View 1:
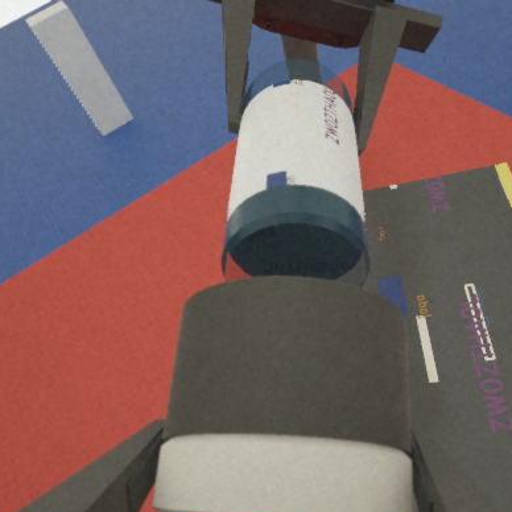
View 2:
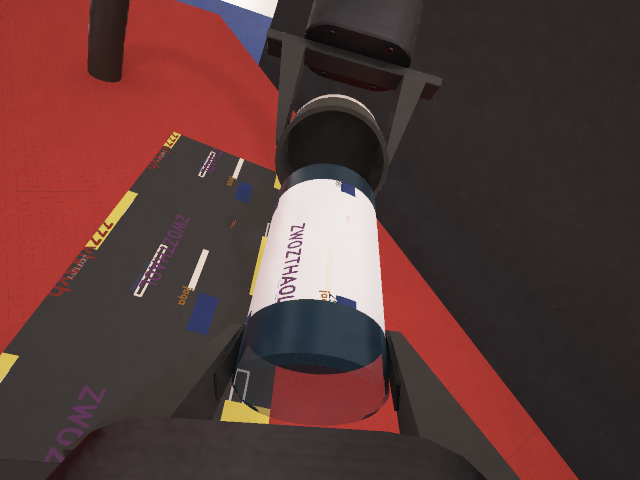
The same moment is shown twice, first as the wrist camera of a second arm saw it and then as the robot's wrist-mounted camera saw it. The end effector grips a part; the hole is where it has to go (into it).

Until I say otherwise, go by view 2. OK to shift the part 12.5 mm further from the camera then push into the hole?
Not yet. That move goes the wrong way. Tilt the part's back end 15° nearer to the camera, pivoting on its leading end. Shift the part 12.5 mm nearer to the camera. Then guide it straight in.
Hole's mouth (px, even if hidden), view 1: (293, 324)
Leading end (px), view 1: (295, 274)
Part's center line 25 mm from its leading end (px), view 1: (296, 219)
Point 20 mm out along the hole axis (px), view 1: (297, 258)
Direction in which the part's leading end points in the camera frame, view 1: [-0.01, 0.80, -0.60]
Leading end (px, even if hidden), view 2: (326, 203)
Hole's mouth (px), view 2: (331, 165)
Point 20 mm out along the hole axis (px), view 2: (330, 177)
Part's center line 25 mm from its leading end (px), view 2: (323, 239)
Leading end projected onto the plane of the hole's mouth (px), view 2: (327, 188)
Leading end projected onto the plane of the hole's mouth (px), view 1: (291, 339)
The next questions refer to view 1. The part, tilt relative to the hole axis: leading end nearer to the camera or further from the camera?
Nearer
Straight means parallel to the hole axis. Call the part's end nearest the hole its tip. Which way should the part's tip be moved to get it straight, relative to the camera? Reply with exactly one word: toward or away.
away
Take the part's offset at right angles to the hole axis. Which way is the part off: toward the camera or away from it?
Away from the camera, 12.5 mm.
